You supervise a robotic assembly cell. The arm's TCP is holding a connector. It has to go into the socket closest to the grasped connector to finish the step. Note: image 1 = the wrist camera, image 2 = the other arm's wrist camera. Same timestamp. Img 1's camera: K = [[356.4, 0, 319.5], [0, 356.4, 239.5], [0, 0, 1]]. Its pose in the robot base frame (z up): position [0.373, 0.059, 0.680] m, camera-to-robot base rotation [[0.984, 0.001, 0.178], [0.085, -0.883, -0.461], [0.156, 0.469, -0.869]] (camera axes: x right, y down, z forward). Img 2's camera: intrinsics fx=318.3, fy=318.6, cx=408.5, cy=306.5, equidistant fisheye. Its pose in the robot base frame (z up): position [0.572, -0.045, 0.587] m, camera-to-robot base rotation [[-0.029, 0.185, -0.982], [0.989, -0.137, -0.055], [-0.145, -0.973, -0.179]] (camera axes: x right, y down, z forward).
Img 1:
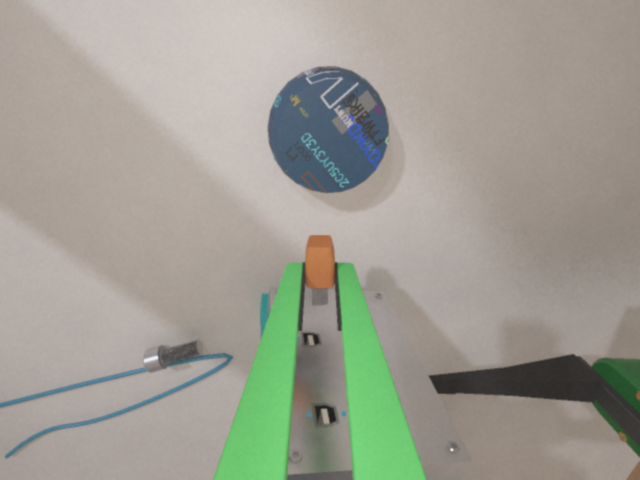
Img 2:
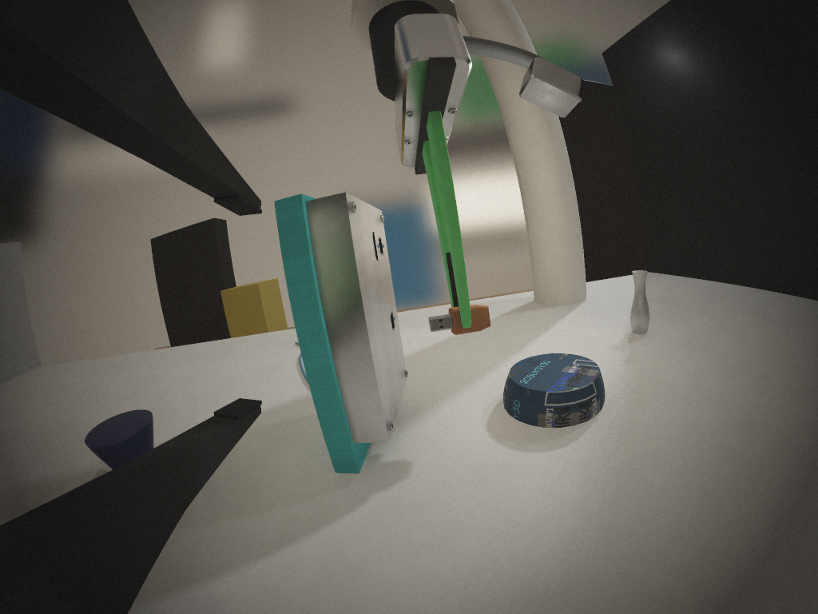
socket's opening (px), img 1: [311, 339]
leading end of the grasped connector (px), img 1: [319, 300]
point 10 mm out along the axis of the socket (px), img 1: [314, 323]
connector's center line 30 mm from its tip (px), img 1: [319, 245]
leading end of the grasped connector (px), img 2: [429, 324]
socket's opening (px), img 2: [392, 321]
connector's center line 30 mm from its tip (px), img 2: [482, 316]
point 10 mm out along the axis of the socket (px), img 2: [410, 319]
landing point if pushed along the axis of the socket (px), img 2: [393, 329]
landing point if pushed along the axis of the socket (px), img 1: [313, 333]
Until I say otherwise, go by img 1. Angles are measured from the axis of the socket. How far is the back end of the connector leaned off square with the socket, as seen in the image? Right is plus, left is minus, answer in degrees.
-9°
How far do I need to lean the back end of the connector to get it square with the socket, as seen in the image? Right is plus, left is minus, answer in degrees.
9°
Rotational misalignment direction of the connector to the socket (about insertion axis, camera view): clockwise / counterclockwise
clockwise
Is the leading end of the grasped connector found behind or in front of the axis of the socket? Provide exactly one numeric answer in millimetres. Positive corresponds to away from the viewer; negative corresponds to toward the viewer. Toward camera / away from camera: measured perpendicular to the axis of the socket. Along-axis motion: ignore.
4.3
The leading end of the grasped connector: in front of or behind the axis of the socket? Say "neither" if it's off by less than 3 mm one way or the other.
behind
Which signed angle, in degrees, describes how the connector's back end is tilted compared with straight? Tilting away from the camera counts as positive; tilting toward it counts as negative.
-2°
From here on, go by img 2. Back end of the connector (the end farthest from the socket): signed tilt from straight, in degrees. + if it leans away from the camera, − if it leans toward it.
9°
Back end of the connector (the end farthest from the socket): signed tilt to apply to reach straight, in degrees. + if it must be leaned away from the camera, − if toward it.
-9°
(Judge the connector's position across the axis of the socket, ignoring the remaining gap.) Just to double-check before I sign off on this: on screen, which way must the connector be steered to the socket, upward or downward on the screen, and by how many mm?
Upward, 4.3 mm
